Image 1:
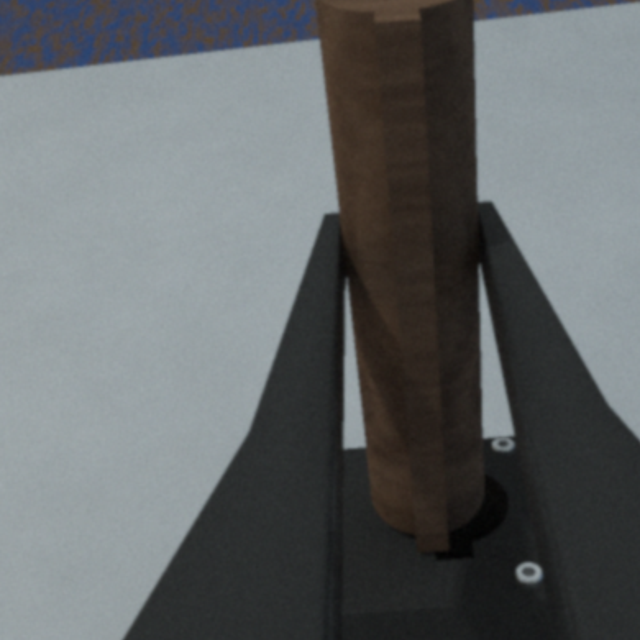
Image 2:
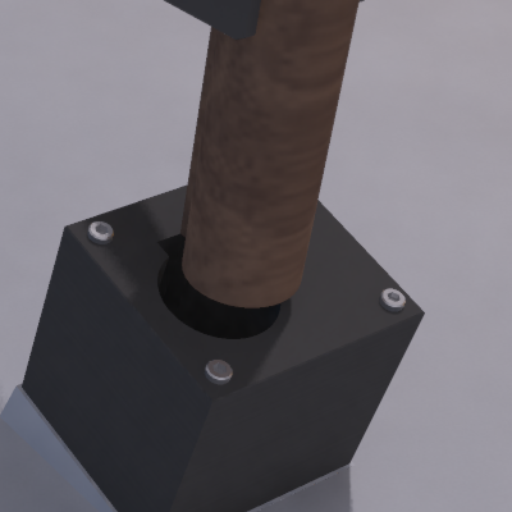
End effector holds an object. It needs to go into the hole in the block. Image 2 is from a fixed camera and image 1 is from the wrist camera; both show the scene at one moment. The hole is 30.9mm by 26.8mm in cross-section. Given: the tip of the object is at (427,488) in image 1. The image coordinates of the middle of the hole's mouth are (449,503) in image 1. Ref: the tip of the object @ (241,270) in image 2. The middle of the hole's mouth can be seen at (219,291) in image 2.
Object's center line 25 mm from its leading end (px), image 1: (421,406)
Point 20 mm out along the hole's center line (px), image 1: (443,429)
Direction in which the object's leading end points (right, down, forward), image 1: [0.06, 0.85, 0.52]
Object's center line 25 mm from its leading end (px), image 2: (259,171)
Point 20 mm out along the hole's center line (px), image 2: (244,224)
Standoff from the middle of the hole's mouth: 4.6 mm
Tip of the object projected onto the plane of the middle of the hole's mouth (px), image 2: (236,284)
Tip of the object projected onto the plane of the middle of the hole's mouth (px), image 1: (428,505)

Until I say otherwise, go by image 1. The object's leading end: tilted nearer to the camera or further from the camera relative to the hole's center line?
Further

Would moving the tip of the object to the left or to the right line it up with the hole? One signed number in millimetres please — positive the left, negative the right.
-4.6

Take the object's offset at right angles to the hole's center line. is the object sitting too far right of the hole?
no

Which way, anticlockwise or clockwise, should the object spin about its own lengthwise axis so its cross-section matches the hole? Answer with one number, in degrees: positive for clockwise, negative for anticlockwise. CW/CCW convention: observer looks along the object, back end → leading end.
+1

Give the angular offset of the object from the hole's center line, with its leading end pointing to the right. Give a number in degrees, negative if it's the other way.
-1
